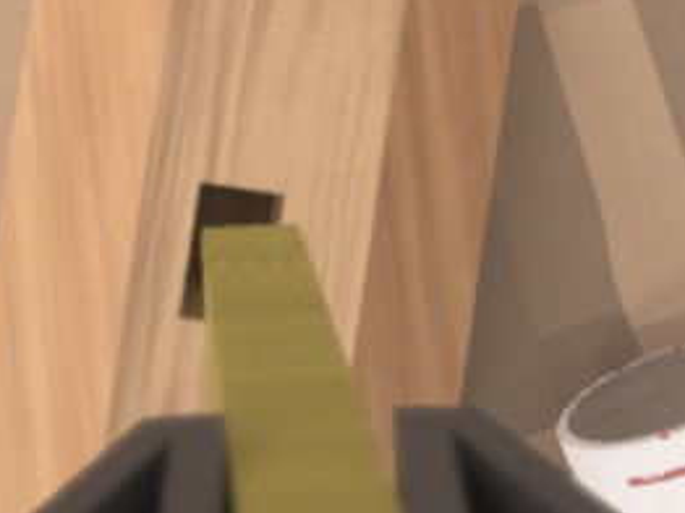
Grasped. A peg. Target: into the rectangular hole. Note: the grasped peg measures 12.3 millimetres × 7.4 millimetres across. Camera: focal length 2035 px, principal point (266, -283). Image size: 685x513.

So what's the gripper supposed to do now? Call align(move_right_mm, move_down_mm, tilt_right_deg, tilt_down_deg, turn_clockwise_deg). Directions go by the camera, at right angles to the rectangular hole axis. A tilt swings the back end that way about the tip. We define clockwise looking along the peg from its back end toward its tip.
align(-1.4, 5.9, -2, 0, 11)
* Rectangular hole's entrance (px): (232, 256)
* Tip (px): (253, 306)
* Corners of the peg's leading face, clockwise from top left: (202, 228), (297, 223), (304, 384), (207, 389)
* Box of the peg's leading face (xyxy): [202, 223, 304, 389]
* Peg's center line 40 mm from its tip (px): (287, 474)
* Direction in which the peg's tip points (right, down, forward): [-0.06, 0.05, 1.00]
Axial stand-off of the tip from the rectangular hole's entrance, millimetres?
Hard to tell from nearly end-on: about 34 to 56 mm. A side view would help.
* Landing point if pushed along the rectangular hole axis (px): (246, 195)
